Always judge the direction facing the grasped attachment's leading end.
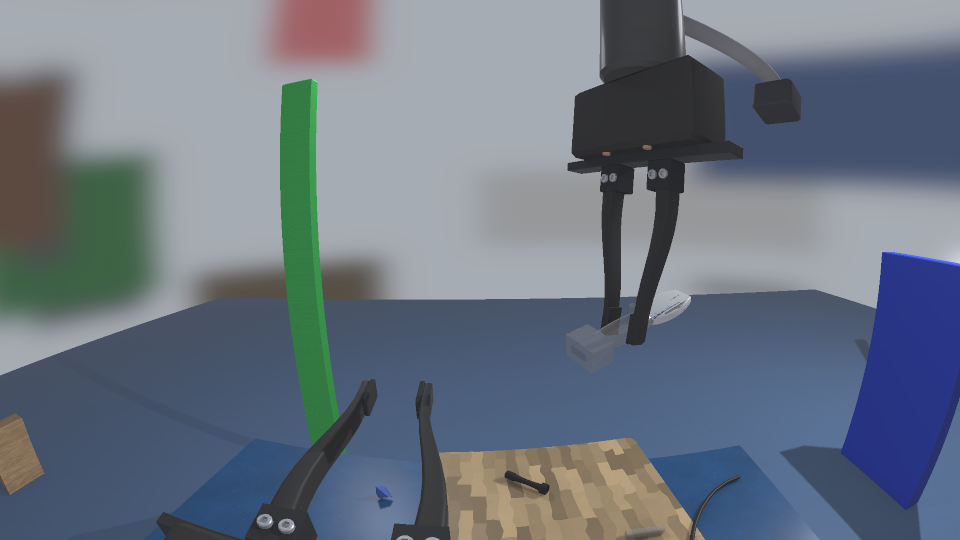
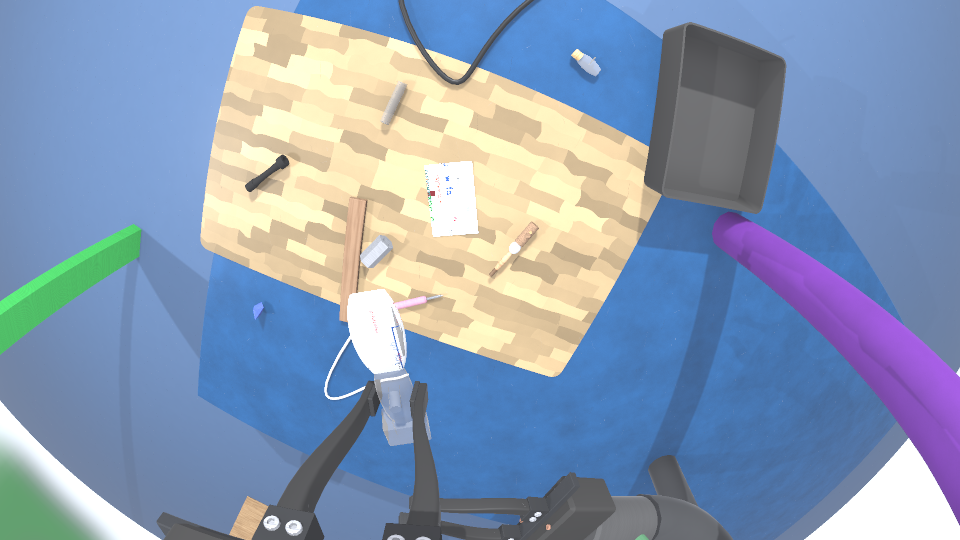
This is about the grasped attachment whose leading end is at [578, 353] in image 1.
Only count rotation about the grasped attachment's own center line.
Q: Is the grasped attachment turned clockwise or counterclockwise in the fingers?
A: Clockwise
